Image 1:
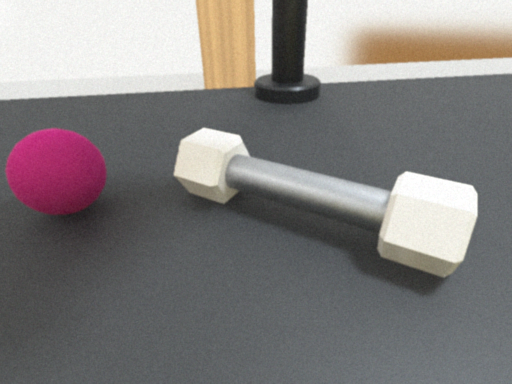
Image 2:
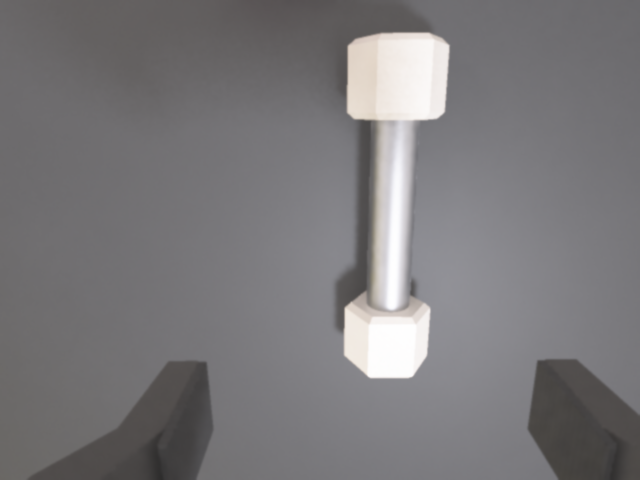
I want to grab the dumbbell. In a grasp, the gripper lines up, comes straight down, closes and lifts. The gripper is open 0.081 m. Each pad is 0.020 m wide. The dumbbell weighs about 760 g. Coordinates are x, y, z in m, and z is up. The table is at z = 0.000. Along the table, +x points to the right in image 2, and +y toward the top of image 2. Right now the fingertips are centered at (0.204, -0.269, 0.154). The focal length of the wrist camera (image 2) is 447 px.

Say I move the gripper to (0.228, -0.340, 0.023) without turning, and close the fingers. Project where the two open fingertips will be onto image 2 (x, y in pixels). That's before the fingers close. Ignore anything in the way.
(315, 359) and (455, 358)

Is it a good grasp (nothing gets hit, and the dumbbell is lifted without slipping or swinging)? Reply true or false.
false
